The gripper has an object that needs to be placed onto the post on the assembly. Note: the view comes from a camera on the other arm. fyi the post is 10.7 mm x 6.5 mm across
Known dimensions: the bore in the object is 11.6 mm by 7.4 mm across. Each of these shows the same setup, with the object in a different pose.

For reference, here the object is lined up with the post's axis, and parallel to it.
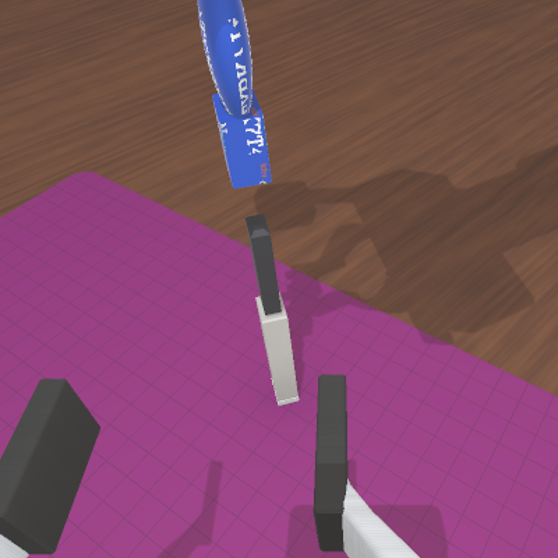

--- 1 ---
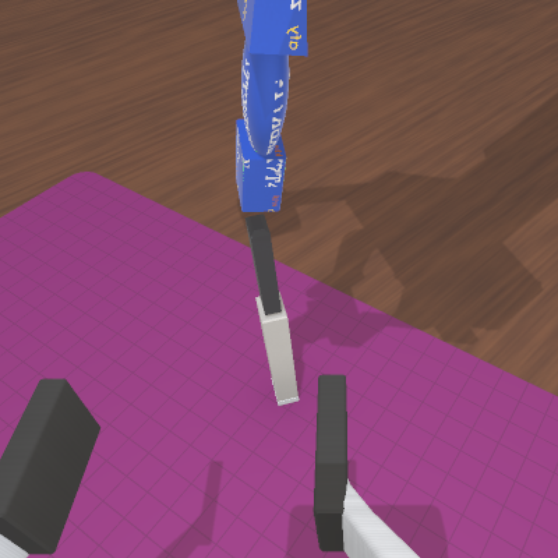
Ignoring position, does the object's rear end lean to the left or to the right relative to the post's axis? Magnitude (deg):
9° right

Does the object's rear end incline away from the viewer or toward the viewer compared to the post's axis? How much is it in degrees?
10° toward

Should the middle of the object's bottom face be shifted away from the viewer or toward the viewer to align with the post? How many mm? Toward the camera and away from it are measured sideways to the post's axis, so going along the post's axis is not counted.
2.5 mm away
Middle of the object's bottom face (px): [257, 193]
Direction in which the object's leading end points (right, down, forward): [-0.20, 0.49, 0.85]

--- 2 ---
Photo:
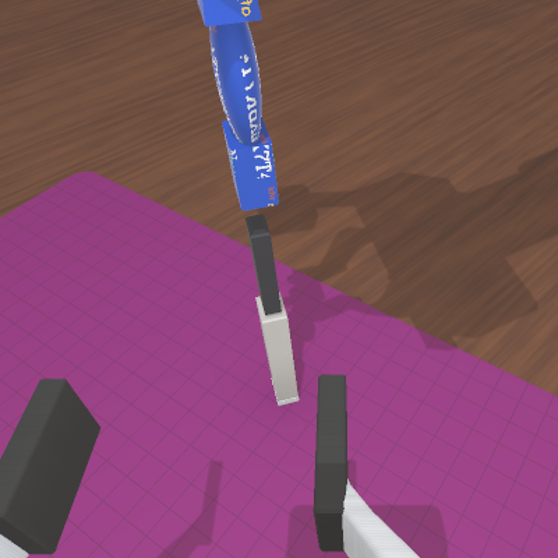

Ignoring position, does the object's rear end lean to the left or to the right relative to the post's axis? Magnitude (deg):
0°

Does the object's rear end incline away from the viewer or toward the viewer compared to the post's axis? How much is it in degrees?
0°

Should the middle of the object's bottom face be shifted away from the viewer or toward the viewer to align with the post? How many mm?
1.1 mm away
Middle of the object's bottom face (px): [256, 193]
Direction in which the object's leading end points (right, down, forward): [0.00, 0.61, 0.79]

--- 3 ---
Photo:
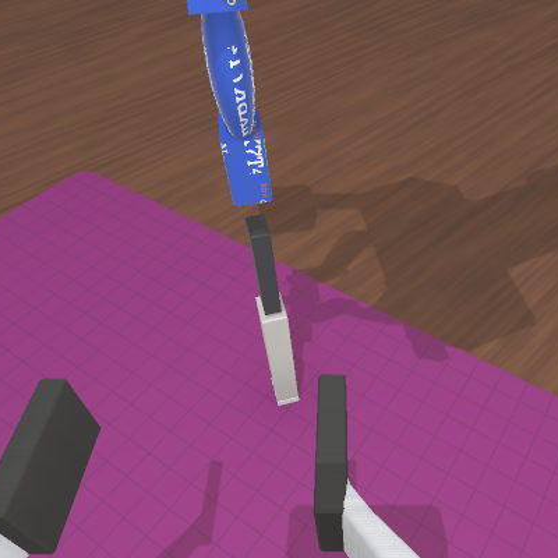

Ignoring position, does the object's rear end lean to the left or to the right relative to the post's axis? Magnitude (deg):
0°

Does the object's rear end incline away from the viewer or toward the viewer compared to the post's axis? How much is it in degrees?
0°

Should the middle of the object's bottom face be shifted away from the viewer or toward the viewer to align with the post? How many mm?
2.3 mm away
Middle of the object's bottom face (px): [251, 188]
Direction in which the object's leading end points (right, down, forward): [0.00, 0.61, 0.79]

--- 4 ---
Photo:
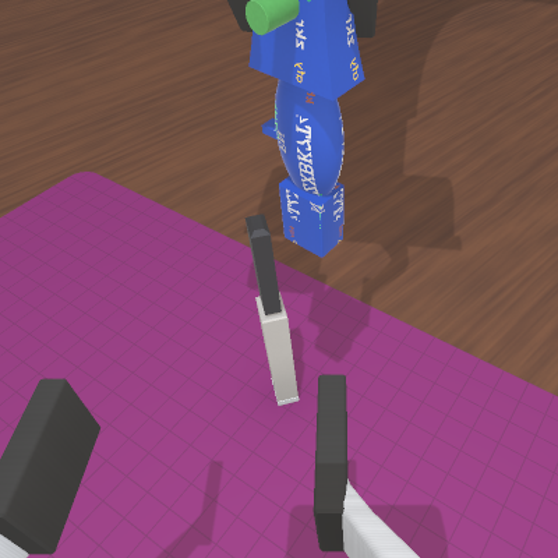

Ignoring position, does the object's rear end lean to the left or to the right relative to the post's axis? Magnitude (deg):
0°

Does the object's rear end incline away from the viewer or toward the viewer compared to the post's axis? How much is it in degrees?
2° toward

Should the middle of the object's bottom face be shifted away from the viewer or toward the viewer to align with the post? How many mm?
10.7 mm away
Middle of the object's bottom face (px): [313, 237]
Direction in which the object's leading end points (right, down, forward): [-0.01, 0.59, 0.81]

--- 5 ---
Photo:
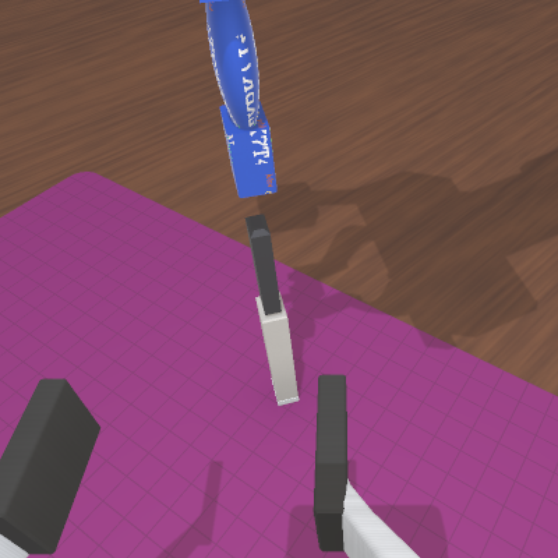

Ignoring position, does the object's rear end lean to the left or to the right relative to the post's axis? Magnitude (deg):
0°

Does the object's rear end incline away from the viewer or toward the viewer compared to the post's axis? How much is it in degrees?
0°

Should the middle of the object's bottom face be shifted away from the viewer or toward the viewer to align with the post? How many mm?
0.5 mm away
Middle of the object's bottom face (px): [254, 180]
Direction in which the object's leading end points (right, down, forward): [0.00, 0.61, 0.79]

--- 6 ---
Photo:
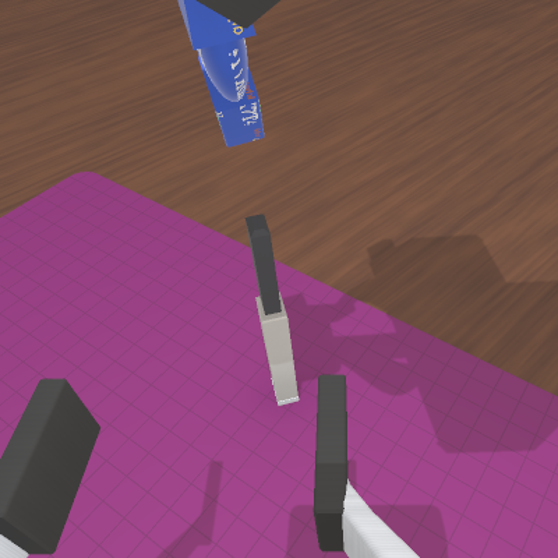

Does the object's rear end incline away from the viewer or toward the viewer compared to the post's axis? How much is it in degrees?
34° toward

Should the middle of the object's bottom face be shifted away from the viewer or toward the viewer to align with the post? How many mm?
10.1 mm toward
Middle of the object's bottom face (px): [238, 118]
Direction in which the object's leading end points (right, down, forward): [-0.09, 0.07, 0.99]

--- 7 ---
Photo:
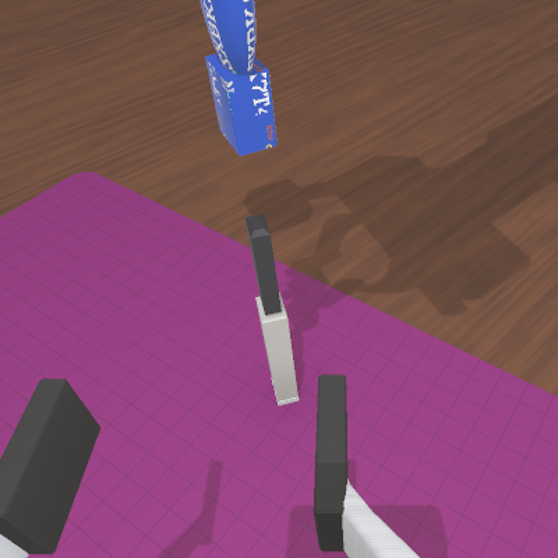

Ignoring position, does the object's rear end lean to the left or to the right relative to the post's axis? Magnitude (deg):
0°

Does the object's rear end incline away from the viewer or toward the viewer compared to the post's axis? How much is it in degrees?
0°

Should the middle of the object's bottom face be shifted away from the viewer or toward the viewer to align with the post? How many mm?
0.2 mm toward
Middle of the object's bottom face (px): [248, 137]
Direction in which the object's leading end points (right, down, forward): [0.00, 0.61, 0.79]
